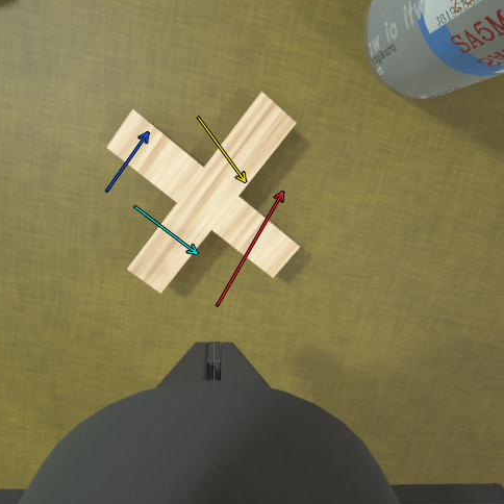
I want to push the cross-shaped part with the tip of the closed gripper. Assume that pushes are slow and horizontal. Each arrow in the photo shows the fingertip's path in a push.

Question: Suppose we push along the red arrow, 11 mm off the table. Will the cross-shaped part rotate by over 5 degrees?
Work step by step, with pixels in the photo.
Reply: The push goes from (217, 305) to (282, 192).
In the photo, it goes mostly up.
The center of mass is at (208, 197).
The push's line passes right of the center of mass.
Pushing up, right of the center of mass, turns it counterclockwise.
Answer: Yes.
